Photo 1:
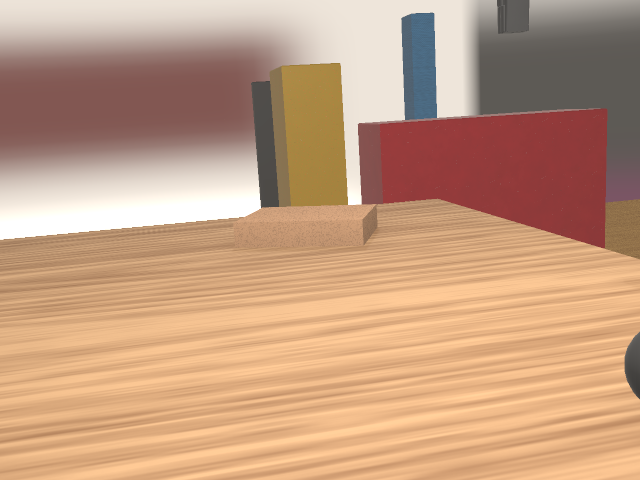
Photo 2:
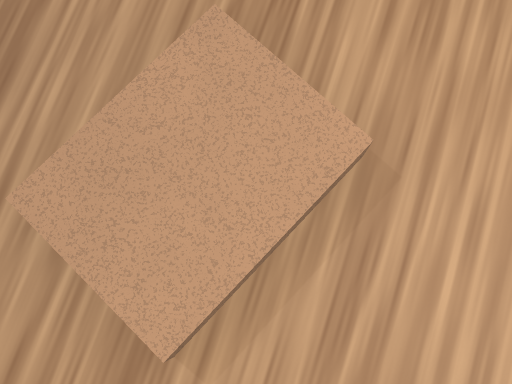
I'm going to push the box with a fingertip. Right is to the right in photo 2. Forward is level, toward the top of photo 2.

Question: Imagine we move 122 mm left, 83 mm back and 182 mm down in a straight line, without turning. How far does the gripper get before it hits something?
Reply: About 218 mm
